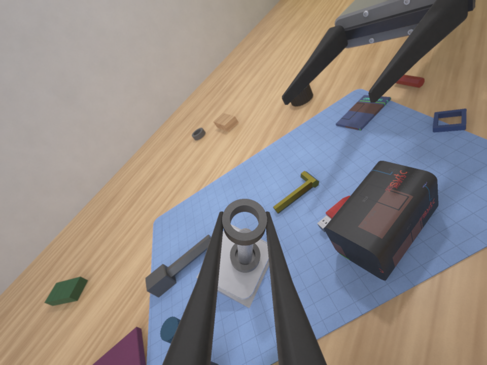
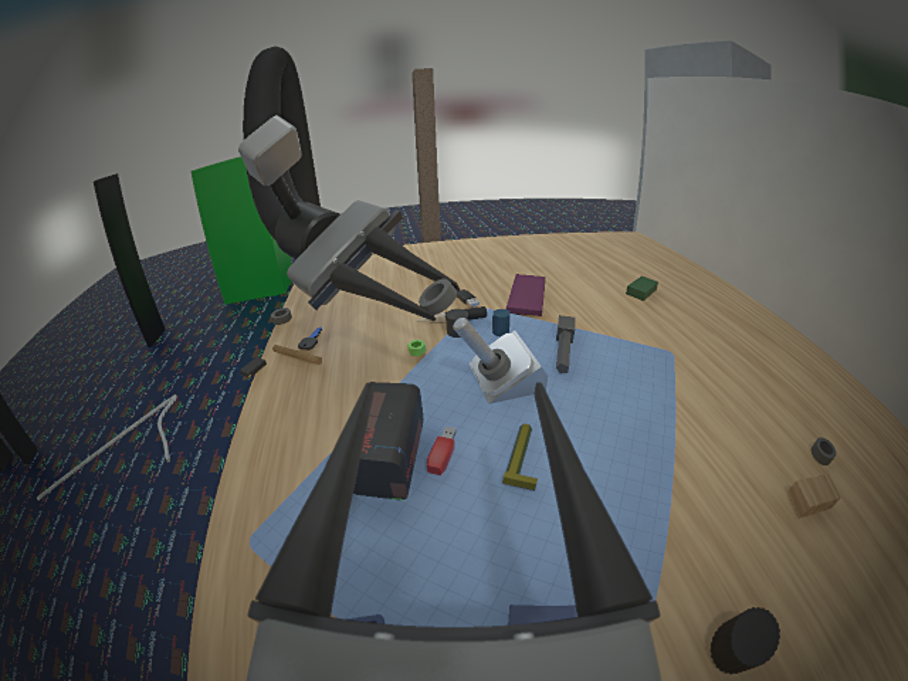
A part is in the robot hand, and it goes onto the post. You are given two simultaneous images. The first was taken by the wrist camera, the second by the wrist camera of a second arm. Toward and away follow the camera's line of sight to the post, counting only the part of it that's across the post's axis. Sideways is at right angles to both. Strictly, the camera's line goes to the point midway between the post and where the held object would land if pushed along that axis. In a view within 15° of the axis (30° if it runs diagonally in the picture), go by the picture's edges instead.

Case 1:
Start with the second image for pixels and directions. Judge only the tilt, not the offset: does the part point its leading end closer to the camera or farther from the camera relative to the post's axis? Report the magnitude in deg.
0°
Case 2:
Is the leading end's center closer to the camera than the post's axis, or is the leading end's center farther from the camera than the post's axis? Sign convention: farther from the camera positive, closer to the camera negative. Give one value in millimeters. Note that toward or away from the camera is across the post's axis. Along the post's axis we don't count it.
+0.7
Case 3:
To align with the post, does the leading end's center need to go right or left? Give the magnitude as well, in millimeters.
Left, 0.4 mm
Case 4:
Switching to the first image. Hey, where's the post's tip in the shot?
[245, 236]
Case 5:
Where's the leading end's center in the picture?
[244, 224]
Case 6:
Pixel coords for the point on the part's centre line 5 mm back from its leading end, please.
[244, 221]
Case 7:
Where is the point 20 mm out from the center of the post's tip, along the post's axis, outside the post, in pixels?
[245, 225]
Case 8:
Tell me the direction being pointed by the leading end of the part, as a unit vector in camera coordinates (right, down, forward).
[0.00, 0.51, 0.86]
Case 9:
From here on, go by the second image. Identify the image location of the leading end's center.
[441, 301]
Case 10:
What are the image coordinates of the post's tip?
[459, 322]
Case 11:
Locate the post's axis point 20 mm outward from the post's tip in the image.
[444, 305]
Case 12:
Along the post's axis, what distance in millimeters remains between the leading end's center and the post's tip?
23.1 mm
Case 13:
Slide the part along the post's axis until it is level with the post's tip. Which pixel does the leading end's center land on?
[459, 322]
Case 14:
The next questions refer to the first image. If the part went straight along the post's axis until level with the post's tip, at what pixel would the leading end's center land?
[244, 236]
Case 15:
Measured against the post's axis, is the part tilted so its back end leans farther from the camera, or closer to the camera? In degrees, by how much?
0°
